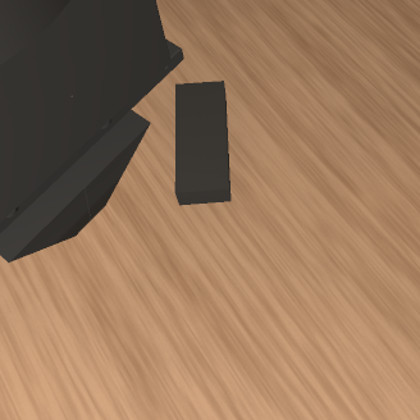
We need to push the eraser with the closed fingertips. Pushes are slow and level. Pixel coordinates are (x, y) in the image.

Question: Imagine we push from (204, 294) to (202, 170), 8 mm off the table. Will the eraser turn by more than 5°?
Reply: No.

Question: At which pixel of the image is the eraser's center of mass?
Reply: (202, 140)

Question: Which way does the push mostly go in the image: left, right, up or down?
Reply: up
